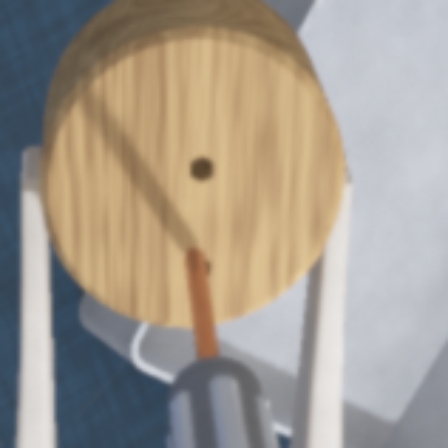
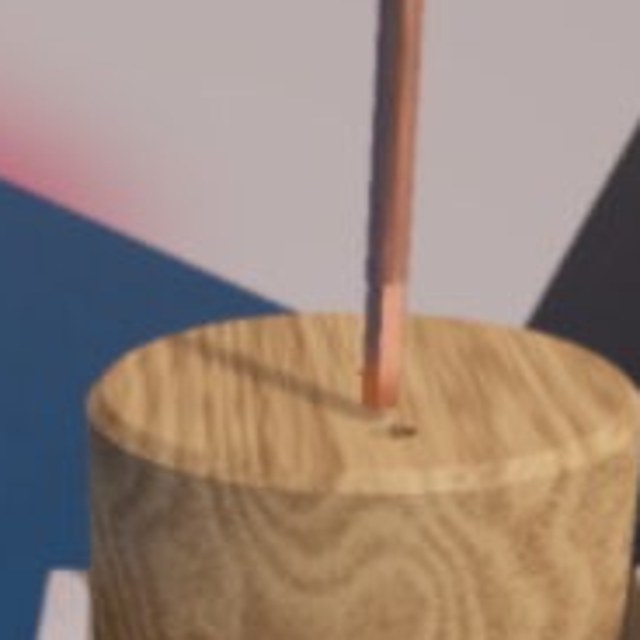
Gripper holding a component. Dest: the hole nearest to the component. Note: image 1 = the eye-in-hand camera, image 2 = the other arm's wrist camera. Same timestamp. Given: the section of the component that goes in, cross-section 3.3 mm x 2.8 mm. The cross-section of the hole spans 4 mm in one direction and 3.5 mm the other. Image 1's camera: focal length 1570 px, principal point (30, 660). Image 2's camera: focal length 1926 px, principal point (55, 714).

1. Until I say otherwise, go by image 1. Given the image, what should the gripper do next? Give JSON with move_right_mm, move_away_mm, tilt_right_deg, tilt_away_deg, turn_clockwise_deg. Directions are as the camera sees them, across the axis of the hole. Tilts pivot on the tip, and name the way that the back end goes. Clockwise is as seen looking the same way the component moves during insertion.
{"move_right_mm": 0.4, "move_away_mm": 2.7, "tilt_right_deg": 0, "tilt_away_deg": -1, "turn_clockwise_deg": -12}
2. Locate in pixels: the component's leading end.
(194, 255)
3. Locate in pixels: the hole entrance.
(198, 268)
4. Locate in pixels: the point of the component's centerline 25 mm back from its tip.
(203, 323)
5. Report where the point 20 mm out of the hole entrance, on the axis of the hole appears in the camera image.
(205, 319)
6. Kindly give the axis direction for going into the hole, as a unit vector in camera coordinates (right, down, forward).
[0.03, -0.58, 0.81]
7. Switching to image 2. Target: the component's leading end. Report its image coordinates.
(380, 404)
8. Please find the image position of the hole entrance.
(392, 430)
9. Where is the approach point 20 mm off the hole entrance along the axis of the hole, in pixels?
(405, 170)
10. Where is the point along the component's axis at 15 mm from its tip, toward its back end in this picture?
(389, 214)
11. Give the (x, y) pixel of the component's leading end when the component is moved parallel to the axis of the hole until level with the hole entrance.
(379, 420)
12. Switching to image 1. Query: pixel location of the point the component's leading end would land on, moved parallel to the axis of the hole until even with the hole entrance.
(193, 252)
